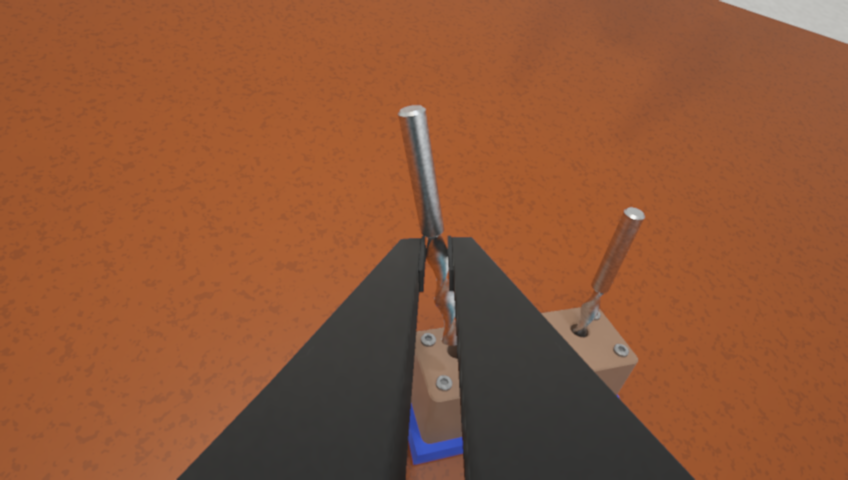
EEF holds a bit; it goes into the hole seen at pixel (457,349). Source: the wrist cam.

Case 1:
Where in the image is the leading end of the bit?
[452, 342]
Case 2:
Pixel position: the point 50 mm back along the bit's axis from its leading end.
[426, 196]
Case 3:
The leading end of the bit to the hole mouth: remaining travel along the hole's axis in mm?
17 mm
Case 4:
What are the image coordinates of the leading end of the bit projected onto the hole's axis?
[464, 316]
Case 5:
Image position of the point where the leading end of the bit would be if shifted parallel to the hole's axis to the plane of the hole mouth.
[444, 375]
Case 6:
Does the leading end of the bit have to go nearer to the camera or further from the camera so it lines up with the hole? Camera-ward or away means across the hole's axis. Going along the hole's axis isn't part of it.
further
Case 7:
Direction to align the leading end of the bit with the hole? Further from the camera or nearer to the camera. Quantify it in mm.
further, 12 mm
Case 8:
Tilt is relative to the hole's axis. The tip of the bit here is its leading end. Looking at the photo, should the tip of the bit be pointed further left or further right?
It should be pointed further left.
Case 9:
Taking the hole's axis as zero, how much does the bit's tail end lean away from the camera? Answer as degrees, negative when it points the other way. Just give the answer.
2
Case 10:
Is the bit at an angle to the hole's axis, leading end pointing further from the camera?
no
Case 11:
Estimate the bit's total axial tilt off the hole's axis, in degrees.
16°
